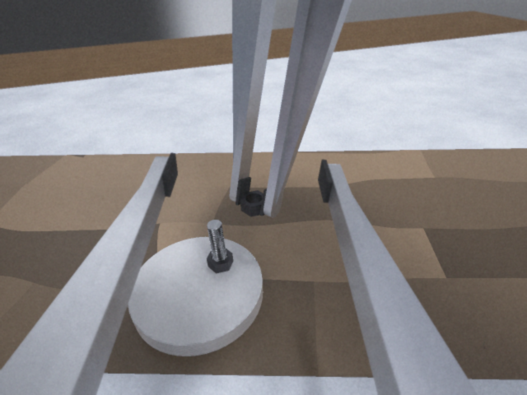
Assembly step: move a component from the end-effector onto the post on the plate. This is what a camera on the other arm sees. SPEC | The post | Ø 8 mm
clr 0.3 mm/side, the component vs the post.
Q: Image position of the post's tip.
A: (214, 224)
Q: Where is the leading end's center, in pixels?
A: (254, 208)
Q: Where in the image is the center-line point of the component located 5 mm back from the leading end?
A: (254, 201)
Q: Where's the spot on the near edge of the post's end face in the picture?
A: (214, 229)
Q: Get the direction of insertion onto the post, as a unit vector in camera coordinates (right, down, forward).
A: [0.03, 0.80, 0.60]
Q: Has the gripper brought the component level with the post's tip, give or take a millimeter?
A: No
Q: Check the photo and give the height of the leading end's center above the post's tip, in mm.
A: 3.2 mm
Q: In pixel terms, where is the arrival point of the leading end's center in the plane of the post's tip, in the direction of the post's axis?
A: (255, 213)
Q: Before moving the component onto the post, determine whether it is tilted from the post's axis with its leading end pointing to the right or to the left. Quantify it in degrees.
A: 0 degrees
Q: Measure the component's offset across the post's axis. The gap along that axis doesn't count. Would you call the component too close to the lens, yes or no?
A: No
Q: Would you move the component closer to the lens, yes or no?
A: Yes
